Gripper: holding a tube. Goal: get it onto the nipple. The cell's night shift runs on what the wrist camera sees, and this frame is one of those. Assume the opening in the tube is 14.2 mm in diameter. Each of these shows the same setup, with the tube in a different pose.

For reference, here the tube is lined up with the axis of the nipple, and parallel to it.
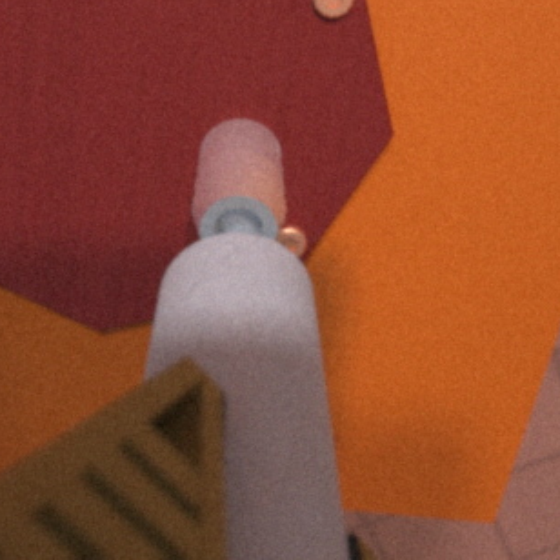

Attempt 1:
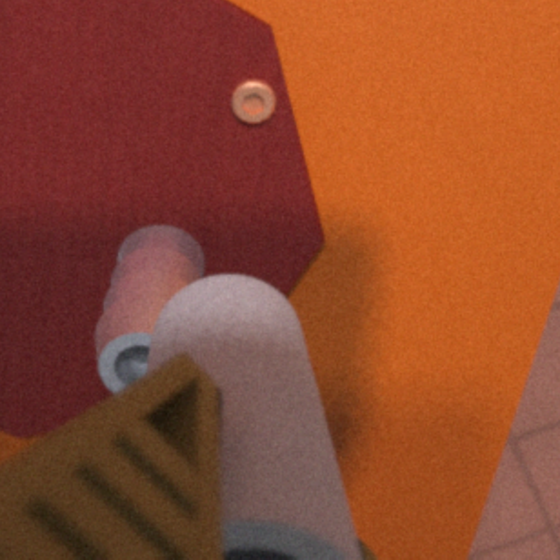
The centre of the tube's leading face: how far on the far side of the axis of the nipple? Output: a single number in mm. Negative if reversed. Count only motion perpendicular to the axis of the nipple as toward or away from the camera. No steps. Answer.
-8

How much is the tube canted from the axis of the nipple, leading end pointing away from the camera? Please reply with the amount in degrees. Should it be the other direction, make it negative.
10.9

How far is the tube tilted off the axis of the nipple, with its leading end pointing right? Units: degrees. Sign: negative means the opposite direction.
-1.6

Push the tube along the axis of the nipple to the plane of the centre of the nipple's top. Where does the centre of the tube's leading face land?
[228, 323]

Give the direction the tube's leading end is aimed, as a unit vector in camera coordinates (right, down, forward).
[-0.09, -0.19, 0.98]

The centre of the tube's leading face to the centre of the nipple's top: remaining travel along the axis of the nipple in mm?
4 mm

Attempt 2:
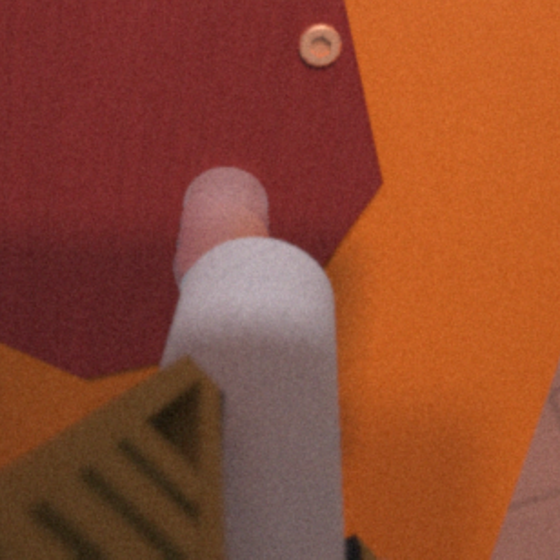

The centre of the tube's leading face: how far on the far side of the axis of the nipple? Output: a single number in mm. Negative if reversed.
-6

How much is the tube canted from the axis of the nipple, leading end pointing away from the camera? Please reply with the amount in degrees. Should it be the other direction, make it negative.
0.7

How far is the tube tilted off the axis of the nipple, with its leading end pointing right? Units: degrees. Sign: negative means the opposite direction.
4.5

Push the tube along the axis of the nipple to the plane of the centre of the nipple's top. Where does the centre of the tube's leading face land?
[257, 256]

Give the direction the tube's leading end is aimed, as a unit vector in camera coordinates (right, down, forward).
[0.04, -0.35, 0.94]

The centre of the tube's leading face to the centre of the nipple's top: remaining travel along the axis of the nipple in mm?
11 mm

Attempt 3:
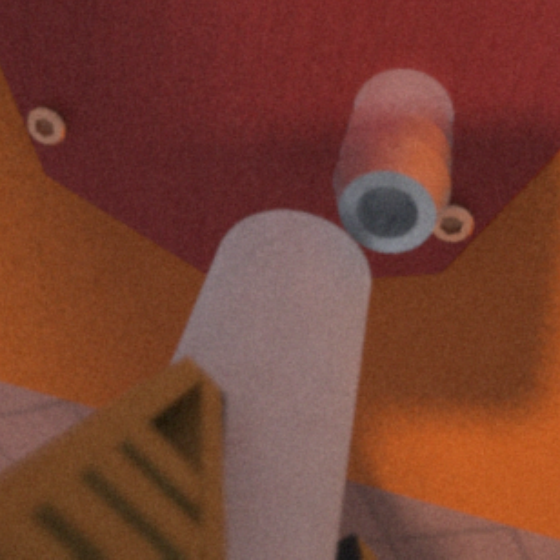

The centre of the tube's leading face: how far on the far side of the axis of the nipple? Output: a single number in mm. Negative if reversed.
10

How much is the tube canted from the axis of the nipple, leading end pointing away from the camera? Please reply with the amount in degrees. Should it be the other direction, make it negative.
-1.6

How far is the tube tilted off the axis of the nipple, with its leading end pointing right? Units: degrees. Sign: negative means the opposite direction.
-1.5

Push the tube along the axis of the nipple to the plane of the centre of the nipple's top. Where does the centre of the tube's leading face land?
[295, 265]

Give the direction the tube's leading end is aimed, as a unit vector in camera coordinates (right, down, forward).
[0.19, -0.48, 0.86]

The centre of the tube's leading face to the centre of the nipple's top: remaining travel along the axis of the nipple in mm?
1 mm

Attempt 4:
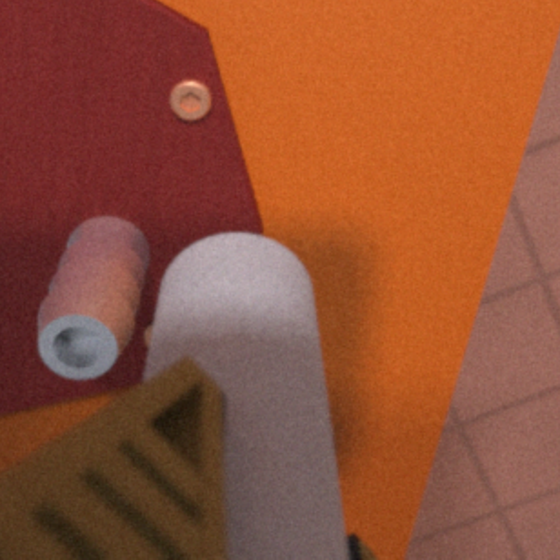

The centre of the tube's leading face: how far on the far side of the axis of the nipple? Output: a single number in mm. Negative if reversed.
-19

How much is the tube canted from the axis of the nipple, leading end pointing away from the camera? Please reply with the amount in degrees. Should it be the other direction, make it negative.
0.1

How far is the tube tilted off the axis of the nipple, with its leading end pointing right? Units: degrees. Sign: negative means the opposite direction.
0.0

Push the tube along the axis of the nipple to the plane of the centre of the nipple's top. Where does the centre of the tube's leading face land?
[238, 252]

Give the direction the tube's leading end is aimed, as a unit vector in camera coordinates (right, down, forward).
[-0.03, -0.37, 0.93]

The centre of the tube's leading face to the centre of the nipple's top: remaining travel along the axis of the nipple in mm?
11 mm

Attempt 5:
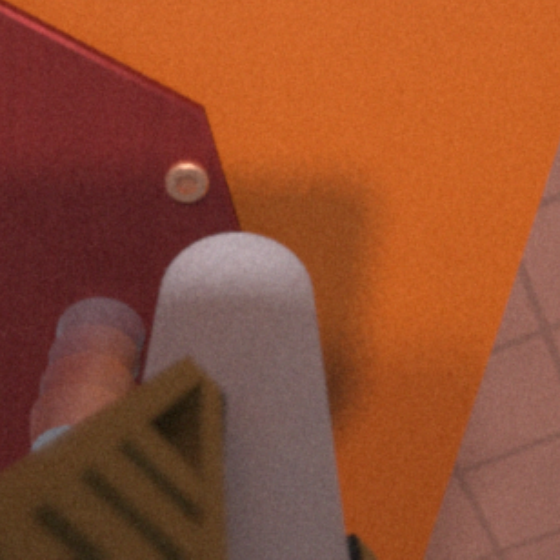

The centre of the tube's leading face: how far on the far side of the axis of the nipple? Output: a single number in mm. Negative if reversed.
-28

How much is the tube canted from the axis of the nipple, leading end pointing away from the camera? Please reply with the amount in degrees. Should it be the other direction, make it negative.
1.7

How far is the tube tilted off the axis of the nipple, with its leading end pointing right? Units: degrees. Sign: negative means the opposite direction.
1.8

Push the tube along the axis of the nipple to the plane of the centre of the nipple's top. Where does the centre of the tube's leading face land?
[236, 296]

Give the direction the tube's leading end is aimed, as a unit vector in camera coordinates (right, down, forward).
[-0.03, -0.37, 0.93]

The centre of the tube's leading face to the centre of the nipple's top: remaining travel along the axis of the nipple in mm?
1 mm

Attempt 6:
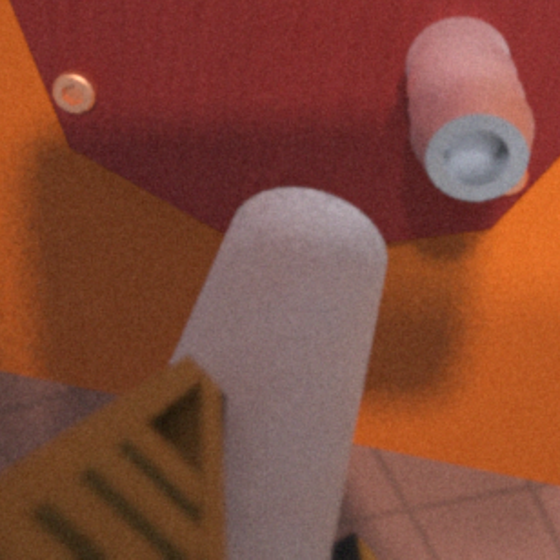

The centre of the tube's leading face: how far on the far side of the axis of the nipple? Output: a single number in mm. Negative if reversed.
11

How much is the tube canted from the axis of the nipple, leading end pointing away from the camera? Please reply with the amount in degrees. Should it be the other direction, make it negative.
-8.0

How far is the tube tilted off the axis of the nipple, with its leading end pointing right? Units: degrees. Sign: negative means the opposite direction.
8.1

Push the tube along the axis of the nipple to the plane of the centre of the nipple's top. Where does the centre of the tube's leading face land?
[309, 237]

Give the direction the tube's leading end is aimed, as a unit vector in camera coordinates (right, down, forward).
[0.25, -0.58, 0.78]

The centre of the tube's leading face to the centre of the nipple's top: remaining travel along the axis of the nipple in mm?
2 mm

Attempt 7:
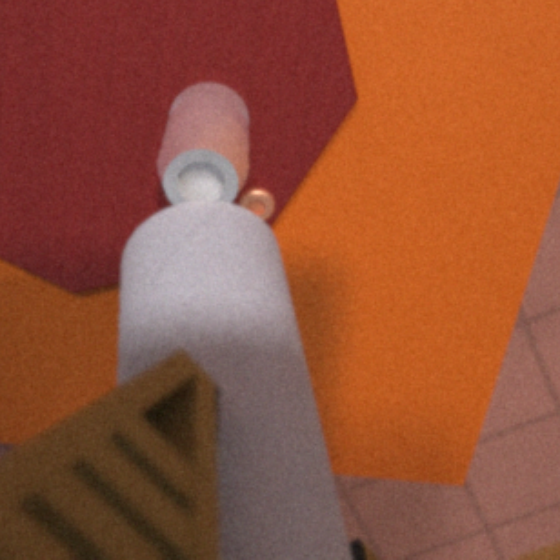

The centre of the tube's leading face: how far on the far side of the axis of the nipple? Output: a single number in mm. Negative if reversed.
-1

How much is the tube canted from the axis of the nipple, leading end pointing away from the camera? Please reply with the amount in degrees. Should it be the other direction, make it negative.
-7.8

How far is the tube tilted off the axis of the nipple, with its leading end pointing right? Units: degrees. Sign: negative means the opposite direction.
-7.7

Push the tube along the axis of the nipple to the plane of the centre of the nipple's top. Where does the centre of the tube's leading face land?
[210, 176]

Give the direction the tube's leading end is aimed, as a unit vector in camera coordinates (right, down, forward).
[-0.15, -0.50, 0.85]

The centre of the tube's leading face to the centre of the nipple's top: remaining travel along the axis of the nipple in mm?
23 mm
